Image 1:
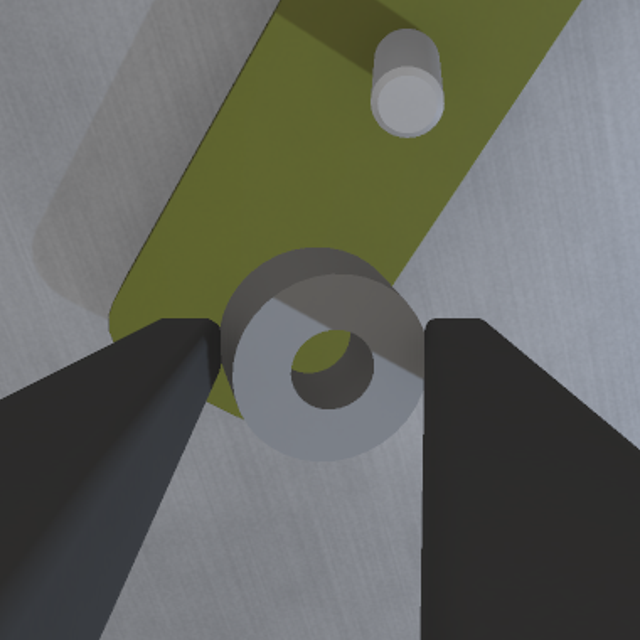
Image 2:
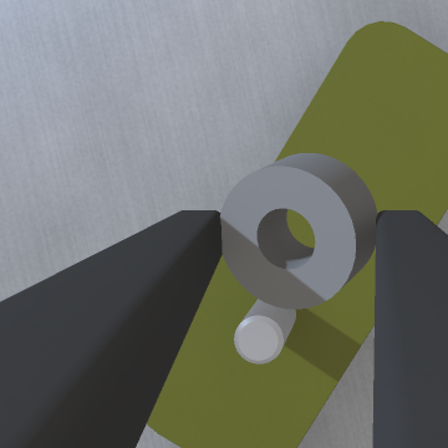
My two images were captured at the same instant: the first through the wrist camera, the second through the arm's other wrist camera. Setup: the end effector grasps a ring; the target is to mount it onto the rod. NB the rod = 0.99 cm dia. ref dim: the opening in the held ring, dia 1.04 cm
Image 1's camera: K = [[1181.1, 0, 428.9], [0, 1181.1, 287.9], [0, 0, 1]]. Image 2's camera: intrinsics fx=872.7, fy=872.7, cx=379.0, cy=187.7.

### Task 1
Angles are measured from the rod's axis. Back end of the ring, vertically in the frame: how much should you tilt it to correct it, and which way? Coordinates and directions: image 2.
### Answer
7.4°, up
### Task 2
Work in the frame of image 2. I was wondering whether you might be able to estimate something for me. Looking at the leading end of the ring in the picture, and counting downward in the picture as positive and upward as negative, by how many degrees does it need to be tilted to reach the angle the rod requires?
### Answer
+7.4°
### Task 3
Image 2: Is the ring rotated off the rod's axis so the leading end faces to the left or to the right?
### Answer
right
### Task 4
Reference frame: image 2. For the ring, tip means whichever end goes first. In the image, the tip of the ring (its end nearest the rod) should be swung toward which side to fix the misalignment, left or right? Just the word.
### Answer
left
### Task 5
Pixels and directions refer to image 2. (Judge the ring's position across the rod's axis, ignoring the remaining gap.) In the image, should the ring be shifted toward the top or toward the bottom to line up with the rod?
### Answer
Toward the bottom
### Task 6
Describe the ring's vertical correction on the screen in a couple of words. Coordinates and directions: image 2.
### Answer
Move it down
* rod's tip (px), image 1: (407, 104)
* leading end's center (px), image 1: (311, 336)
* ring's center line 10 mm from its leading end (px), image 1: (328, 362)
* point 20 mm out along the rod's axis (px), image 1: (408, 153)
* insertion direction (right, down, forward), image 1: [-0.02, -0.43, 0.90]
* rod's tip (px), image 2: (258, 341)
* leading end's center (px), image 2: (313, 219)
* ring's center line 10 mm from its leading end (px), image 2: (291, 234)
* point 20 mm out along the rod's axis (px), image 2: (240, 371)
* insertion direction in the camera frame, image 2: [0.02, -0.09, 1.00]
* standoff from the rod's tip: 16.2 mm
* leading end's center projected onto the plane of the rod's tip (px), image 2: (321, 209)
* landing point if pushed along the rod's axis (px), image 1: (319, 283)
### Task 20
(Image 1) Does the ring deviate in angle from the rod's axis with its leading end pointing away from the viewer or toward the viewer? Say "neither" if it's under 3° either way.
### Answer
away
